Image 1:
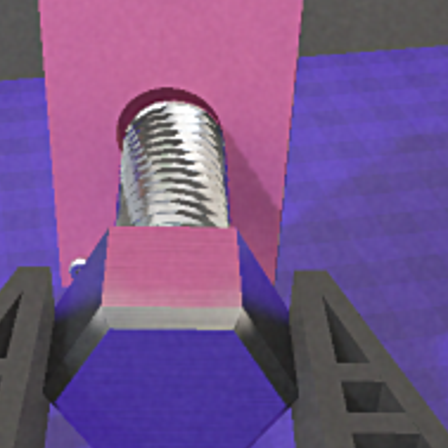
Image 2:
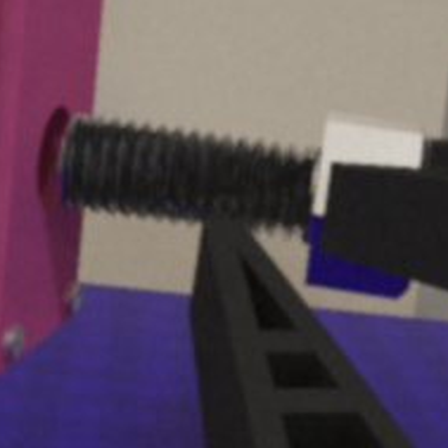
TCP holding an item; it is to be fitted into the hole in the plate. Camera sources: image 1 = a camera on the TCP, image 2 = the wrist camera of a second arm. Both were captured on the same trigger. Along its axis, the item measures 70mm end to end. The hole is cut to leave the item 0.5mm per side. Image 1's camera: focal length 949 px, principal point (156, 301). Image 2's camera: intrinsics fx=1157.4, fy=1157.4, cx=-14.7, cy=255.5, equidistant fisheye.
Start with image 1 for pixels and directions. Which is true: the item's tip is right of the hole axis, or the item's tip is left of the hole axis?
Right
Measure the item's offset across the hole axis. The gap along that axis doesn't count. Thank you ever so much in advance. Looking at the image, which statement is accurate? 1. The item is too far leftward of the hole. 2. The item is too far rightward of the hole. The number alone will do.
2
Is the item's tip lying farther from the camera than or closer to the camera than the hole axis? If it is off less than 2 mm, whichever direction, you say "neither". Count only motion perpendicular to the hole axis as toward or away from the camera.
neither
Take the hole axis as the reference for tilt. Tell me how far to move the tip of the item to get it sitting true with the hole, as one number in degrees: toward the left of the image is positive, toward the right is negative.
-4°
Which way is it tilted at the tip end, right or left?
left
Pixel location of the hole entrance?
(169, 136)
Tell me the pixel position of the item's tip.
(173, 144)
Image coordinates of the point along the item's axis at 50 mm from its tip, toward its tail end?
(171, 309)
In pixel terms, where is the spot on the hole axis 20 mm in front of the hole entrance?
(160, 191)
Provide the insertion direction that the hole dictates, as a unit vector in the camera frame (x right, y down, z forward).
[0.09, -0.63, 0.77]
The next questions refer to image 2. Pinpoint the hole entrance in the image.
(55, 157)
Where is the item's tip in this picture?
(68, 160)
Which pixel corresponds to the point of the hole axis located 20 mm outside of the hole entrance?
(151, 172)
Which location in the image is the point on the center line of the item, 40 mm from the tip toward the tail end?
(266, 188)
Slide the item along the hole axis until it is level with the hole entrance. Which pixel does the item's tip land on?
(57, 158)
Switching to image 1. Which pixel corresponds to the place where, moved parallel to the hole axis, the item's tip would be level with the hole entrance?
(174, 138)
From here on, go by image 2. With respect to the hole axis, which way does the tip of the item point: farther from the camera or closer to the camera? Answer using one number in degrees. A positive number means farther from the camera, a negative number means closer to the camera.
-4
